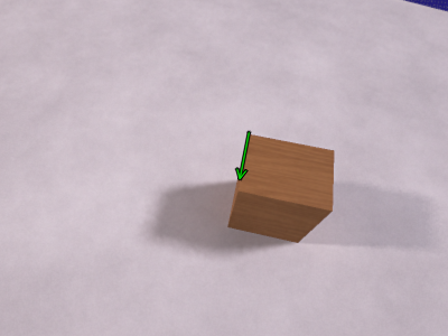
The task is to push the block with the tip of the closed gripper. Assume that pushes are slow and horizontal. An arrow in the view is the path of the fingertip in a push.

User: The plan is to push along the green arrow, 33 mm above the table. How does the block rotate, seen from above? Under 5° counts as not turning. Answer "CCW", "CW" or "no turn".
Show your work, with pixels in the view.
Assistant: The push goes from (249, 132) to (239, 178).
In the view, it goes mostly down.
The center of mass is at (275, 192). Projected to the push's height, it's at (277, 188).
The push's line passes left of the center of mass.
Pushing down, left of the center of mass, turns it counterclockwise.
Answer: CCW
